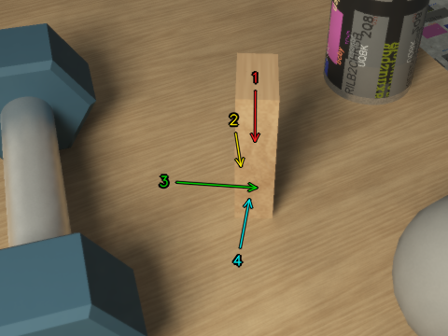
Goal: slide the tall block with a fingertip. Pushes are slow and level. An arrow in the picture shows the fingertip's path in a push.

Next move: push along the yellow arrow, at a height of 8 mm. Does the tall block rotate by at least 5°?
Yes

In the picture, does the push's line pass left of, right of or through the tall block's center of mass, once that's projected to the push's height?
Left of it

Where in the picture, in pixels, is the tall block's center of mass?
(255, 139)

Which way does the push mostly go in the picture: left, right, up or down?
down

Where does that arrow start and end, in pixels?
From (235, 132) to (240, 166)
